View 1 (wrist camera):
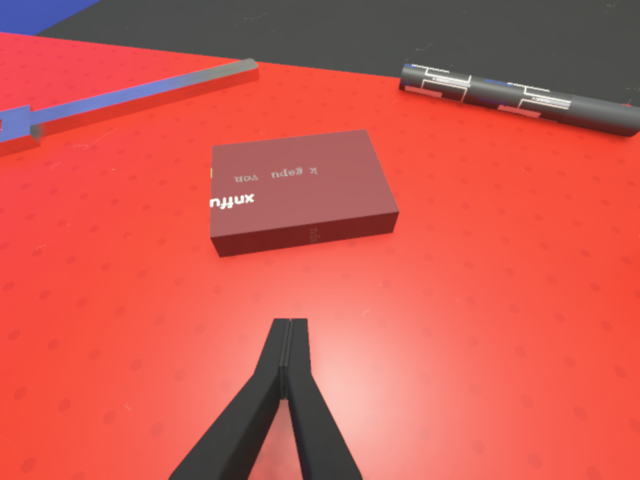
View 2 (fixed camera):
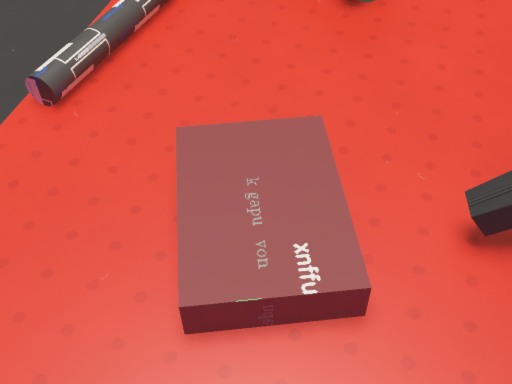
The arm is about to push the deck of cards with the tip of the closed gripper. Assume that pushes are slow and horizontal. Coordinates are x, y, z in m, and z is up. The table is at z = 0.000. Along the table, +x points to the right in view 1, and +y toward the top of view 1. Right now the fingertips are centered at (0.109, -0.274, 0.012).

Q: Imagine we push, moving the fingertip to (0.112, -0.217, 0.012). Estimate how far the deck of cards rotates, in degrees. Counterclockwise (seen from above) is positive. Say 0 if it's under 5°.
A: 0

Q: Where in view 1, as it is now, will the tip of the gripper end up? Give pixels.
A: (302, 208)
